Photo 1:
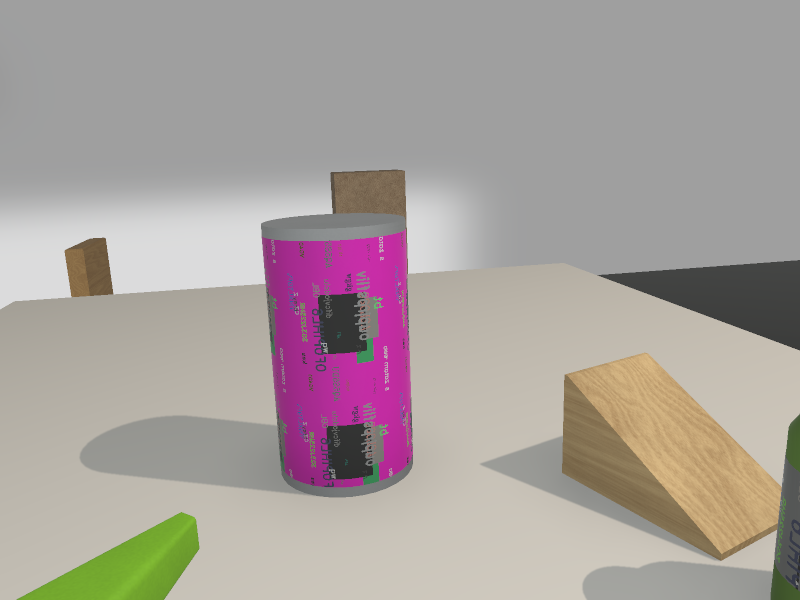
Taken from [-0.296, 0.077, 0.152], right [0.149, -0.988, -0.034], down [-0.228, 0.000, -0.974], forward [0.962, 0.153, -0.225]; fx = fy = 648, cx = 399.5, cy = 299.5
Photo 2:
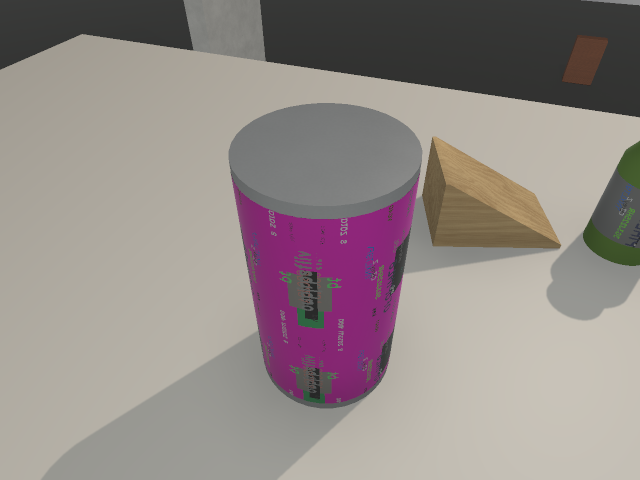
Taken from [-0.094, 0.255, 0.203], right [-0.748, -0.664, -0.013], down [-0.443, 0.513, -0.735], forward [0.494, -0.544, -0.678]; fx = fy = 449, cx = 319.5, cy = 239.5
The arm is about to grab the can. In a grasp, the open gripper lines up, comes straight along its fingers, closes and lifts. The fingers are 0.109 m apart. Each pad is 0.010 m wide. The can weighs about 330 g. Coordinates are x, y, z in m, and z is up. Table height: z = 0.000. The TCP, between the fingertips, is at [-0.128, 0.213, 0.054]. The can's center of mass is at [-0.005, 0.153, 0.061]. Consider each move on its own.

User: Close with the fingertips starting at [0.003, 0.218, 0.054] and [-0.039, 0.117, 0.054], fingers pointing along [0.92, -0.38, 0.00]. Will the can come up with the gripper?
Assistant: No.

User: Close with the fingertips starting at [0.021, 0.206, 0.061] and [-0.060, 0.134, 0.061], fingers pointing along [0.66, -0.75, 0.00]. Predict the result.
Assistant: It slips out as the fingers close.
